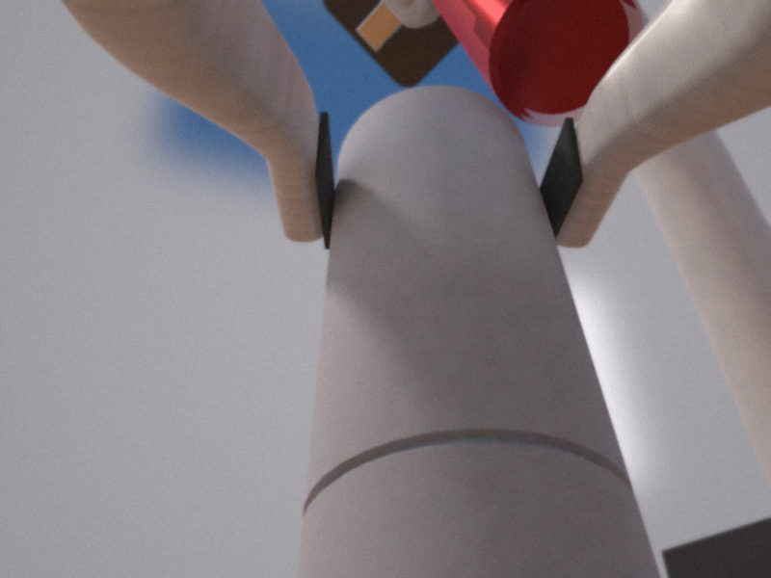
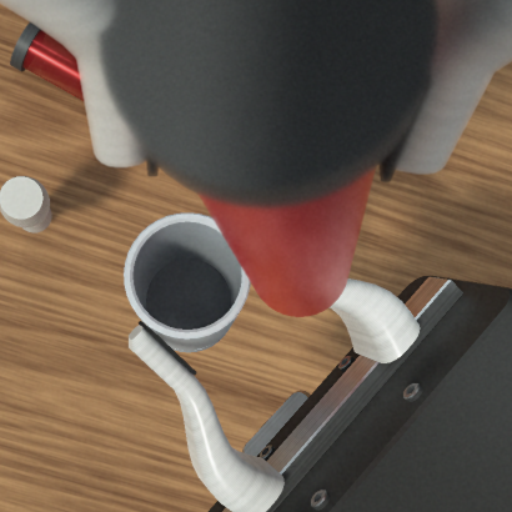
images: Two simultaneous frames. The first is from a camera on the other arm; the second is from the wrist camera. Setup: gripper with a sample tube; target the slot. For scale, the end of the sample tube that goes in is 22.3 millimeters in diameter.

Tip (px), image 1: [568, 54]
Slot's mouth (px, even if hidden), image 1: [432, 173]
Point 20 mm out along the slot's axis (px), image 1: [426, 112]
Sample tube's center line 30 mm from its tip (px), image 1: [513, 4]
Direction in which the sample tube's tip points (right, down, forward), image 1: [0.10, 0.59, -0.80]
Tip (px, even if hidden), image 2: [299, 269]
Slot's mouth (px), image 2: [187, 274]
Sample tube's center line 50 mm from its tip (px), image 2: [292, 224]
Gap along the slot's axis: 2.7 mm
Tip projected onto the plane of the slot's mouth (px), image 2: [297, 270]
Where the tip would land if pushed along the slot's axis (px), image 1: [572, 62]
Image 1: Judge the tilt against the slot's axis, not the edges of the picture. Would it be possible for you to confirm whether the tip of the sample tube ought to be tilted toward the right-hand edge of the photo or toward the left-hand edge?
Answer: It ought to be tilted toward the left-hand edge.
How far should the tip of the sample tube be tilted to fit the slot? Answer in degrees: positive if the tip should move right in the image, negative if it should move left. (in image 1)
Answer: -7°
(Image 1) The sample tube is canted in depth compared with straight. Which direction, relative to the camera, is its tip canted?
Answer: Toward the camera
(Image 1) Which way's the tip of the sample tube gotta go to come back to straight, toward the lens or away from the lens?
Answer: Away
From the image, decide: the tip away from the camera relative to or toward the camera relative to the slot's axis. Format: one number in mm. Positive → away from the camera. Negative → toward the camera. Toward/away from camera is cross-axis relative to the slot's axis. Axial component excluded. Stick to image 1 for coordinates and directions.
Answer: -10.6
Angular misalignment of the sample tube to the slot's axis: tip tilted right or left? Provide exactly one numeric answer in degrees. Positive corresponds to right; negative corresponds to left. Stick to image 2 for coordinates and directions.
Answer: +9
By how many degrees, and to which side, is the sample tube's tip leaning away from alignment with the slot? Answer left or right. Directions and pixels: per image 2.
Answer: 9 degrees, right
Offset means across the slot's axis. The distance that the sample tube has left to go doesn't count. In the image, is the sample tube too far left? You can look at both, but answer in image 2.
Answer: No
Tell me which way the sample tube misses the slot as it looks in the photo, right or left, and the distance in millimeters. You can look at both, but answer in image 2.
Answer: Right, 25.7 millimeters
